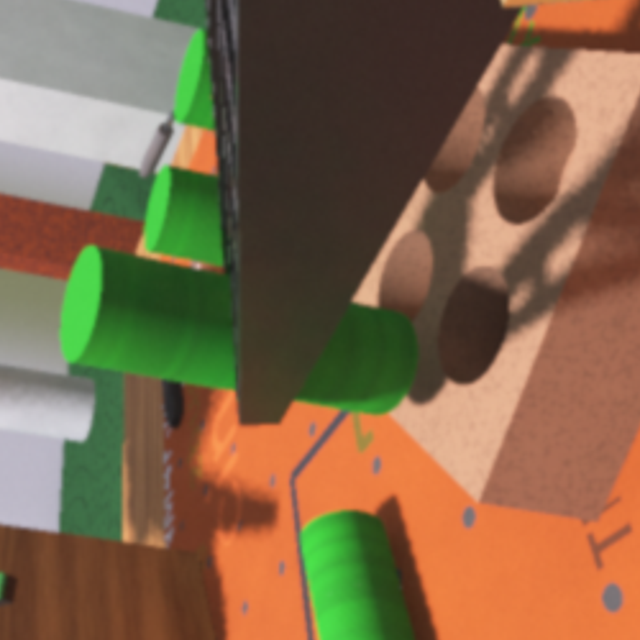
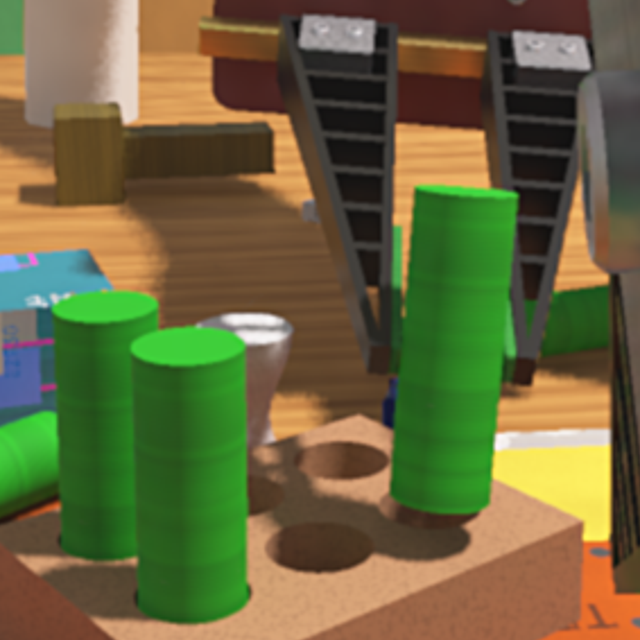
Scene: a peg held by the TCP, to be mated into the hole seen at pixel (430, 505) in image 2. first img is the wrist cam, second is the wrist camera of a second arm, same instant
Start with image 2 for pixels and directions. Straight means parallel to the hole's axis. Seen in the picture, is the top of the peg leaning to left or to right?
right
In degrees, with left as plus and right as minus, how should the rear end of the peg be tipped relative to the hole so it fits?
+3.8°
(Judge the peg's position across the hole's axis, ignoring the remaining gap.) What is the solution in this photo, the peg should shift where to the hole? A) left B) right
A
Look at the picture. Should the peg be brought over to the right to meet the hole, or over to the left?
left
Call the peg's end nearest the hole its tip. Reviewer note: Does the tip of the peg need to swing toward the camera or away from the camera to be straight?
The tip needs to swing 7.7° away from the camera.
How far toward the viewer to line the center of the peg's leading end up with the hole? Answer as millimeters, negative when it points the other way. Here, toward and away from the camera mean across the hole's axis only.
-13.3
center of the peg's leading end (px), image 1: (383, 363)
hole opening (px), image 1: (471, 325)
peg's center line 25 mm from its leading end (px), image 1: (250, 337)
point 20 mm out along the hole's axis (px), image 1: (353, 303)
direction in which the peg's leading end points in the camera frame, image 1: [0.94, 0.17, 0.30]
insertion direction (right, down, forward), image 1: [0.97, 0.17, 0.15]
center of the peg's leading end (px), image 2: (439, 496)
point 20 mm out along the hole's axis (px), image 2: (431, 403)
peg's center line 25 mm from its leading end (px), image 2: (451, 356)
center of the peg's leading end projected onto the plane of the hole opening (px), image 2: (438, 539)
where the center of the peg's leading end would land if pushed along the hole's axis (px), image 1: (427, 371)
